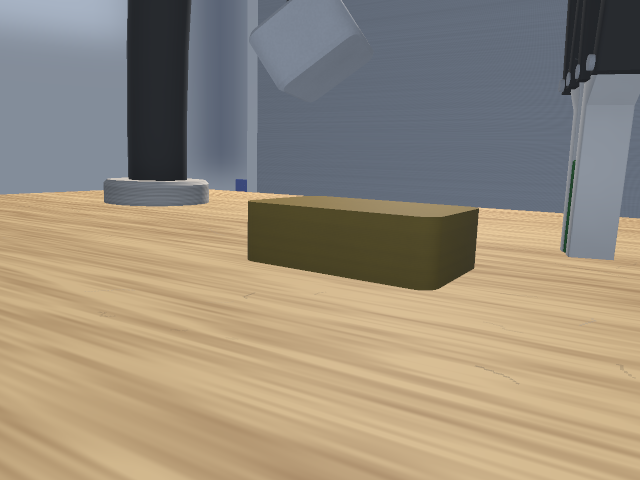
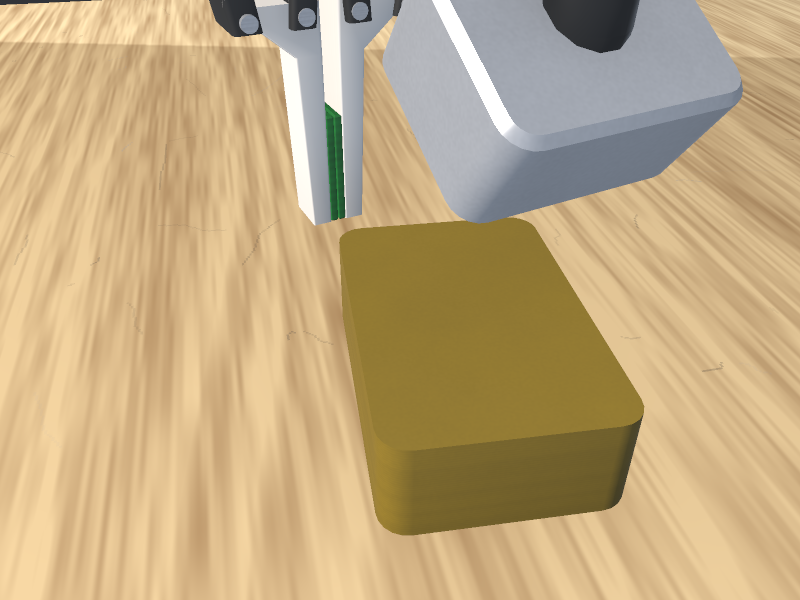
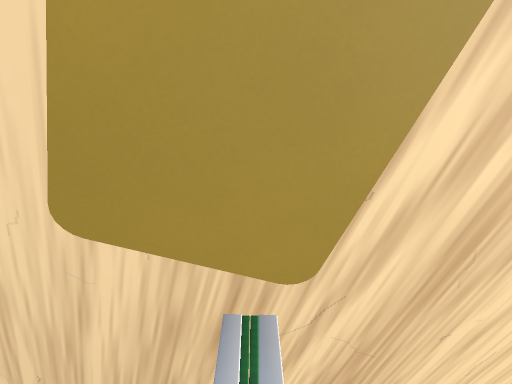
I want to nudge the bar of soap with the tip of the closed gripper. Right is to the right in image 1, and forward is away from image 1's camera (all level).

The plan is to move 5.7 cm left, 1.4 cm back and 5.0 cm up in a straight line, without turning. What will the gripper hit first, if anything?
Nothing
